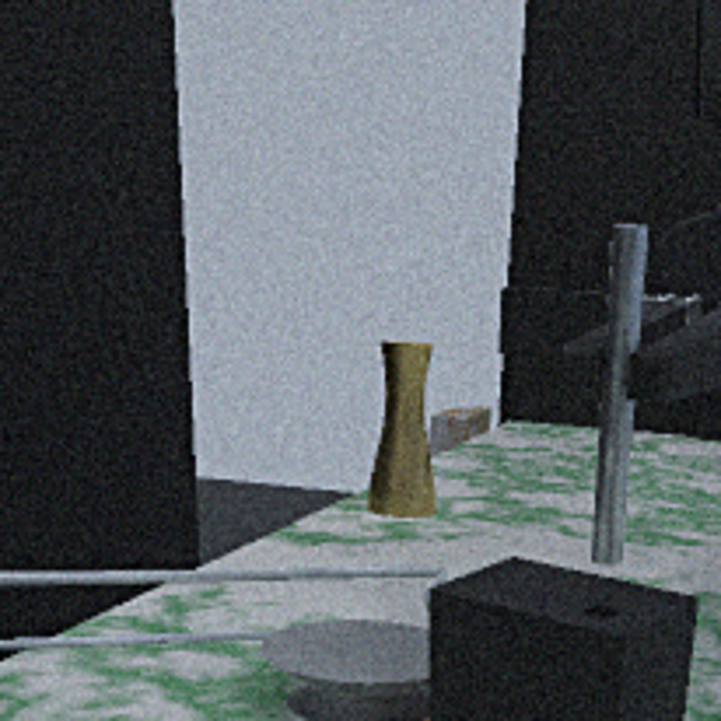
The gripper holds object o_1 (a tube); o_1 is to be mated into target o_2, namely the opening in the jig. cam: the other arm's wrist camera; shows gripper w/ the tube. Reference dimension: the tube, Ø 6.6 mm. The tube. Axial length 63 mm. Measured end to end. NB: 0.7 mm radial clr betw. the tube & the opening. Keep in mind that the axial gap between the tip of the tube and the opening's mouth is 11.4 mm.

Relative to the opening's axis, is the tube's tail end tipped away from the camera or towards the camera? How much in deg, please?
Away, 0.1°
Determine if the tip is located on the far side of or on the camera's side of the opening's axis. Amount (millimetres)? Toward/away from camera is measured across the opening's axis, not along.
Hard to tell from this view: somewhere between 5.0 mm to the camera's side and 5.0 mm to the far side. I'd look again from closer, or from another side.
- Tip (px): (606, 560)
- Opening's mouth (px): (601, 611)
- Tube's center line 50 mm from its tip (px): (625, 301)
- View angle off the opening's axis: 71.4°
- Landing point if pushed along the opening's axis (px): (602, 612)
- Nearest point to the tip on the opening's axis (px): (604, 560)
